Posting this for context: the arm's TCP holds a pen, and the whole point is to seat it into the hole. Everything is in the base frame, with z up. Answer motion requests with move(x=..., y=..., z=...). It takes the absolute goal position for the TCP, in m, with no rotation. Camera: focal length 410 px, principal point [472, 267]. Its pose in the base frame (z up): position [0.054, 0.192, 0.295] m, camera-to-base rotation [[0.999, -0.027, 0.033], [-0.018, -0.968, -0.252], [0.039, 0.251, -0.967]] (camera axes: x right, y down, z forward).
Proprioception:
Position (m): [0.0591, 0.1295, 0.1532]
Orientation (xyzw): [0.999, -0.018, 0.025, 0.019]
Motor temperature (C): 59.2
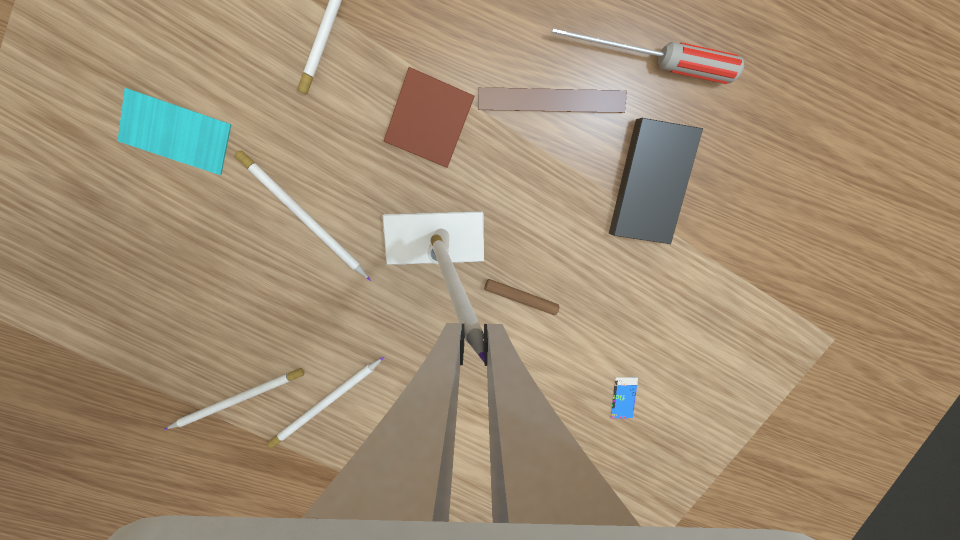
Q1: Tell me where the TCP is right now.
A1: [0.0591, 0.1295, 0.1532]
